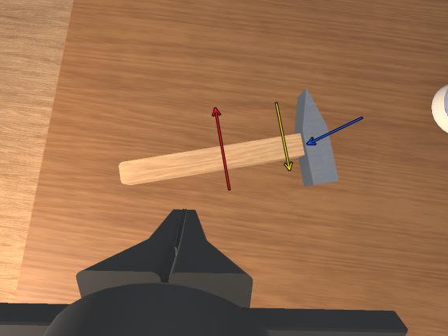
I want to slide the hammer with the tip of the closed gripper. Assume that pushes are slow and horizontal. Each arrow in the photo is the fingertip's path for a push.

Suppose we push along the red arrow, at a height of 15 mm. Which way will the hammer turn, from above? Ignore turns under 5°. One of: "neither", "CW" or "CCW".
CW
